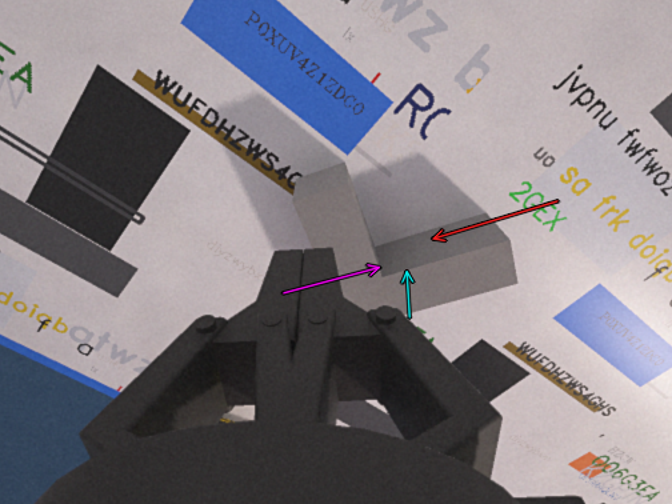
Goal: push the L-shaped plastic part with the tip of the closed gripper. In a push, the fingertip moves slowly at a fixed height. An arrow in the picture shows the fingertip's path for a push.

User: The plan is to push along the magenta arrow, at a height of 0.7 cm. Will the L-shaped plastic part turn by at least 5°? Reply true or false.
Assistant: true
